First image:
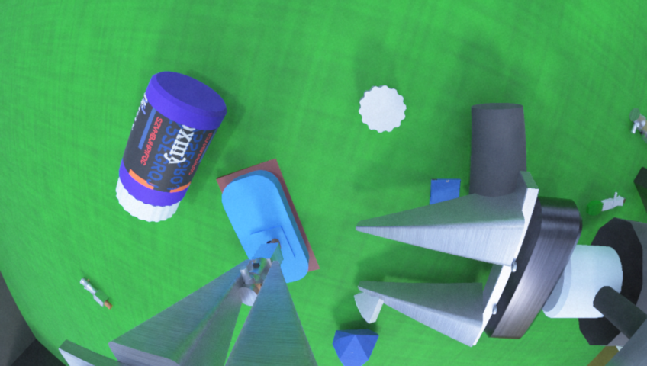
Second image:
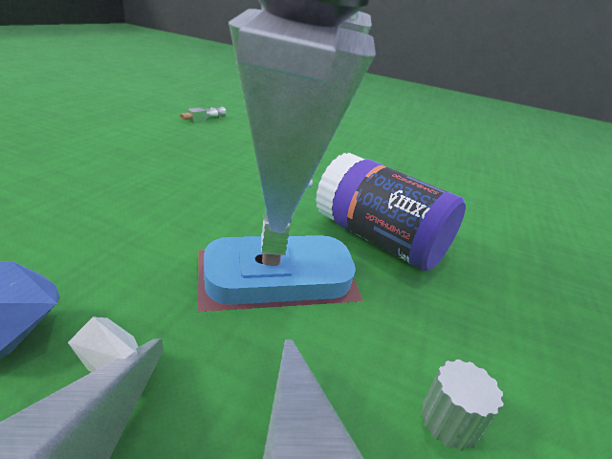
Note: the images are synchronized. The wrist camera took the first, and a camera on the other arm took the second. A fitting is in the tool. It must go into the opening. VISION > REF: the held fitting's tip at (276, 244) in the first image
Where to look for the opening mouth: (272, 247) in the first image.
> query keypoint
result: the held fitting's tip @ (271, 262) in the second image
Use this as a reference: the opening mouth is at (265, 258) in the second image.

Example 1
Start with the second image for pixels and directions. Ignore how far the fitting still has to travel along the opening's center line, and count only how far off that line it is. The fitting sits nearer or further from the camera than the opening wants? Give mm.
Nearer, 3.0 mm.
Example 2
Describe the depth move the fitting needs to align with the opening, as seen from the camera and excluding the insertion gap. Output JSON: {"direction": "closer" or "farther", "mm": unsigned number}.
{"direction": "farther", "mm": 3.0}
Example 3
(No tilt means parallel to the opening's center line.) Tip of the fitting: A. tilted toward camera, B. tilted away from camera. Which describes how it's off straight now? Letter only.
A
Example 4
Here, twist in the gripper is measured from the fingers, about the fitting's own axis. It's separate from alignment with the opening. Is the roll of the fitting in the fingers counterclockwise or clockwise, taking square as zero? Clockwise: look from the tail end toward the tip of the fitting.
counterclockwise
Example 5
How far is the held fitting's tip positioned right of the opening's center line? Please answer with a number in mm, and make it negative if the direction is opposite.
2.7
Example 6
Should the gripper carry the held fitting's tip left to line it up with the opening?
yes
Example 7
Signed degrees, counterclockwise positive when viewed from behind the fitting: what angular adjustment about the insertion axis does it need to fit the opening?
+7
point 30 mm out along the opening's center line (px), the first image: (262, 279)
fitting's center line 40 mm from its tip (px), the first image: (252, 288)
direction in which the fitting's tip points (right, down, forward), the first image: [0.14, -0.31, 0.94]
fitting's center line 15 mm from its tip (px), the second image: (274, 235)
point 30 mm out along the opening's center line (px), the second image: (271, 206)
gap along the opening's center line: 1.0 mm
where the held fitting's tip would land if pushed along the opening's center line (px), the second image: (270, 264)
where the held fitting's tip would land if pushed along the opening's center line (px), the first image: (276, 243)
